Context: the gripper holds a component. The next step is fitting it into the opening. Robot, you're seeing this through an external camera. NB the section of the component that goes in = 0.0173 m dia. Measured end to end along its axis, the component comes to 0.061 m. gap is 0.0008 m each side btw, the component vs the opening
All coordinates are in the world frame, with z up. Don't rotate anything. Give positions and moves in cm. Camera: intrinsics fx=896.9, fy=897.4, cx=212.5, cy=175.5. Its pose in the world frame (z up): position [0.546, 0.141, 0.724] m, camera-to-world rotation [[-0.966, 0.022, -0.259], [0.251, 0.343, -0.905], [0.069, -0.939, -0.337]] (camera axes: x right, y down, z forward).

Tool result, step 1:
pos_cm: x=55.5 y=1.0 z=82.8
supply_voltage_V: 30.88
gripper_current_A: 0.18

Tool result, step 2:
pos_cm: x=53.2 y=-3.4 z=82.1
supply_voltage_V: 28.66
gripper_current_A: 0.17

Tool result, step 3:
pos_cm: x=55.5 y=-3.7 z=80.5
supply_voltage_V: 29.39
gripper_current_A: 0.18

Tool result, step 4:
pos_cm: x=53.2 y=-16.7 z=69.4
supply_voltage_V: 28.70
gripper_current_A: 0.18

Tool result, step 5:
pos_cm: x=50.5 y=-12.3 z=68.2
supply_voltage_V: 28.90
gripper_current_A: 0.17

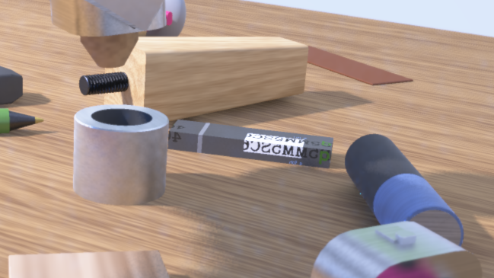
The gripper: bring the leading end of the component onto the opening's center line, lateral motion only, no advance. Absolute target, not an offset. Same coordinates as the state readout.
x=50.1 y=-12.3 z=68.2
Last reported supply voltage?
28.90 V
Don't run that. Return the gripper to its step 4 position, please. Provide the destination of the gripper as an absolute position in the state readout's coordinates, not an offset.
x=53.2 y=-16.7 z=69.4
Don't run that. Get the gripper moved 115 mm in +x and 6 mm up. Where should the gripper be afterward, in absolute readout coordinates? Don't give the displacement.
x=62.0 y=-12.3 z=68.8
